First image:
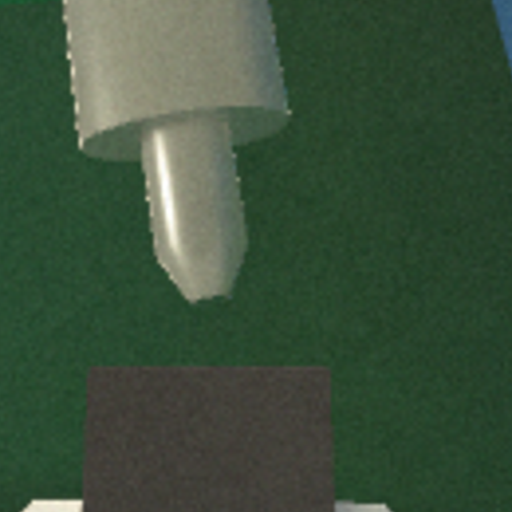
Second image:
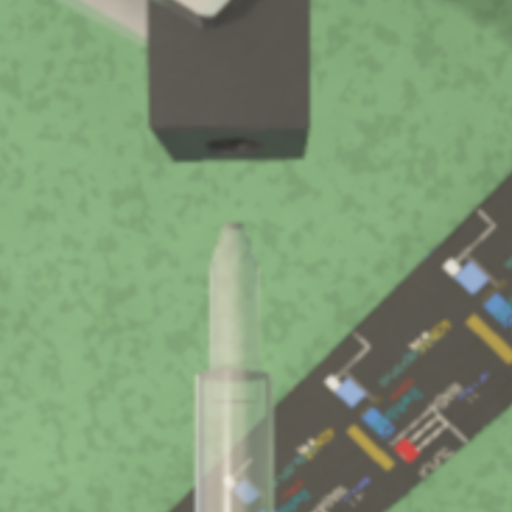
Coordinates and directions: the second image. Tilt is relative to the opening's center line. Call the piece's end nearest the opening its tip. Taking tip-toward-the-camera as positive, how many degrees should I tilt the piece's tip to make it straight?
8 degrees
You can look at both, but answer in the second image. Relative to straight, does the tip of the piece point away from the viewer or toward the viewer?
away
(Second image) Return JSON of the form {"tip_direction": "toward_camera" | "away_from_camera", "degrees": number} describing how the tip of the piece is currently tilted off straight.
{"tip_direction": "away_from_camera", "degrees": 8}
